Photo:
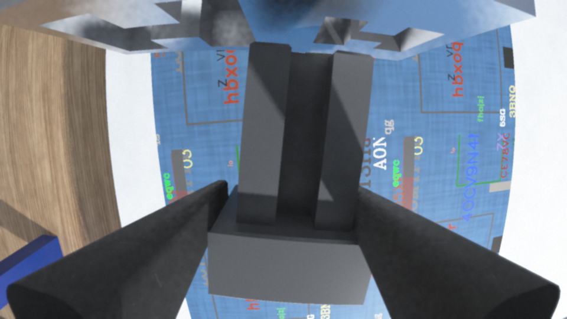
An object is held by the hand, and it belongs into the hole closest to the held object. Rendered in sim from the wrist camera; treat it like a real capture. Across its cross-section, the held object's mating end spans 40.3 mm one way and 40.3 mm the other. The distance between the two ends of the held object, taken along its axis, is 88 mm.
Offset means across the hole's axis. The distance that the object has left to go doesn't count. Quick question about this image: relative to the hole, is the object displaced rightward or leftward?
It's displaced leftward.

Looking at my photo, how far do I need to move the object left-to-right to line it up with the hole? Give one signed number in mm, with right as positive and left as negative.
+23.8 mm

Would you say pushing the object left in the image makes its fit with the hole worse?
Yes

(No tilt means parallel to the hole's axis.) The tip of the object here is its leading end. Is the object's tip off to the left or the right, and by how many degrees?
The right, 3°

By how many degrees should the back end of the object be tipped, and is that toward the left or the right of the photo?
3°, toward the right.

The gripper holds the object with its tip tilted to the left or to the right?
The tip is tilted to the right.
